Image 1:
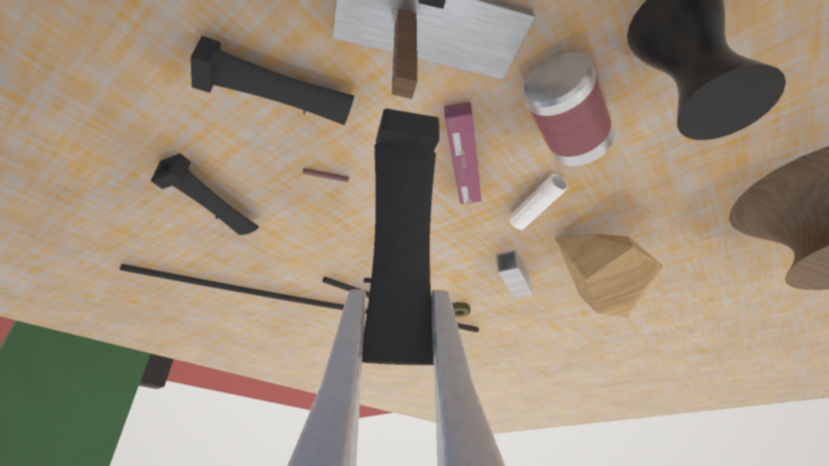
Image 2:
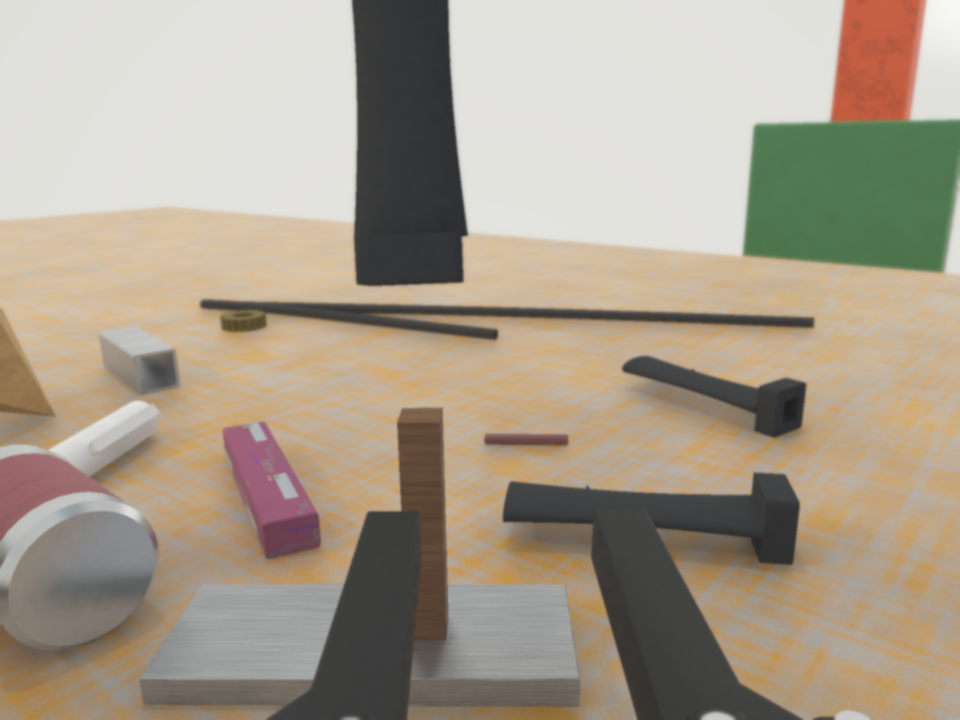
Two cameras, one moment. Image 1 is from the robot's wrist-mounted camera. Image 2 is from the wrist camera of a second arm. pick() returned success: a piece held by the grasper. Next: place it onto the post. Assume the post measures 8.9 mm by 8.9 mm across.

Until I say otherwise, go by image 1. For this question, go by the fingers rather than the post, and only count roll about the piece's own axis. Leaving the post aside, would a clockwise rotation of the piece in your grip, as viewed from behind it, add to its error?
Yes
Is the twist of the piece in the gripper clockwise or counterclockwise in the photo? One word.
clockwise
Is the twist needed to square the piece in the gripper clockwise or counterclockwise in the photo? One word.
counterclockwise
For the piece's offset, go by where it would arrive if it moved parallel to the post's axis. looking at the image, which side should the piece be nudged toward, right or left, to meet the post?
left
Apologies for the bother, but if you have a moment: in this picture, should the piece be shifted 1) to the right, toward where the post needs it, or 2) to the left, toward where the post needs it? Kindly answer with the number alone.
2
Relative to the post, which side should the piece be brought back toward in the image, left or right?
Left
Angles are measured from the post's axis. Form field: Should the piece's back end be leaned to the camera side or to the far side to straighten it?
The back end should be leaned 12° to the camera side.
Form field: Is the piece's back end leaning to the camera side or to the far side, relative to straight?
The back end leans 12° to the far side.
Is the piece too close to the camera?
Yes.
